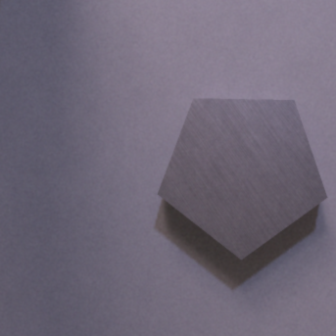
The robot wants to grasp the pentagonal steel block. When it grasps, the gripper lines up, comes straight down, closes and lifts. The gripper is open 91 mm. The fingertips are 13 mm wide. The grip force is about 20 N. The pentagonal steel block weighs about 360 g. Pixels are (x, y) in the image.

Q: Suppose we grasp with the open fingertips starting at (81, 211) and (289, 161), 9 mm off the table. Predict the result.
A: A finger hits the pentagonal steel block on the way in.
